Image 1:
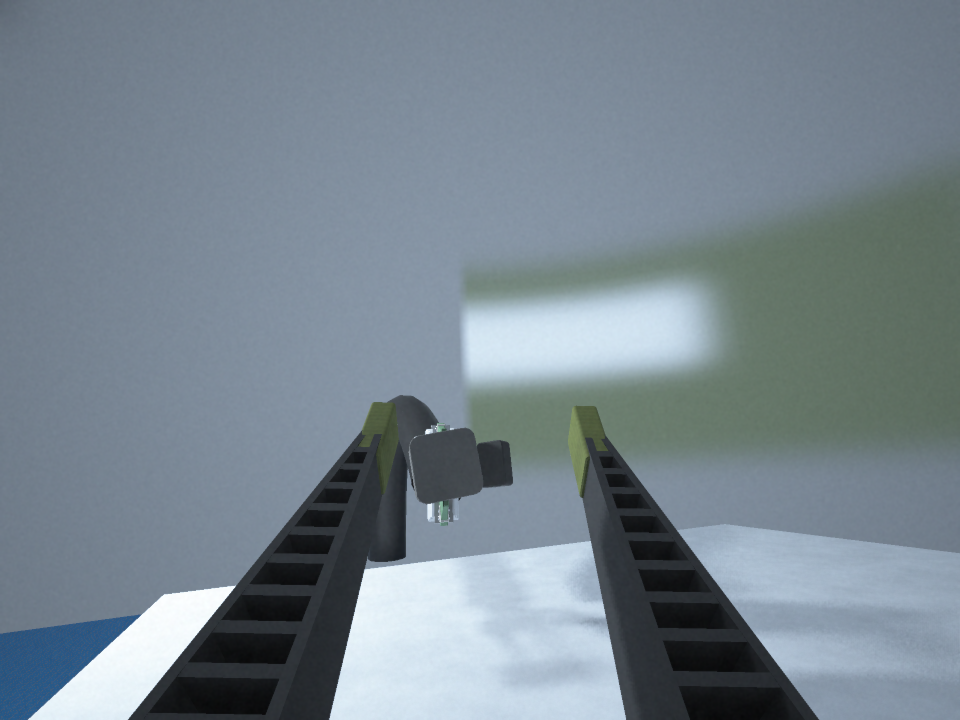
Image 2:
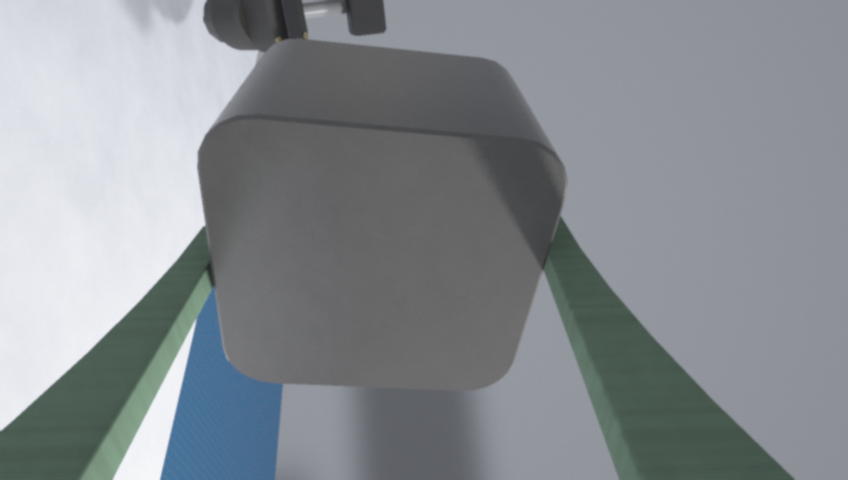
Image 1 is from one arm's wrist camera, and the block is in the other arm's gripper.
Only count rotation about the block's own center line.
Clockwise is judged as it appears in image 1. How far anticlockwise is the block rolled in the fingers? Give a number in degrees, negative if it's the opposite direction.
8
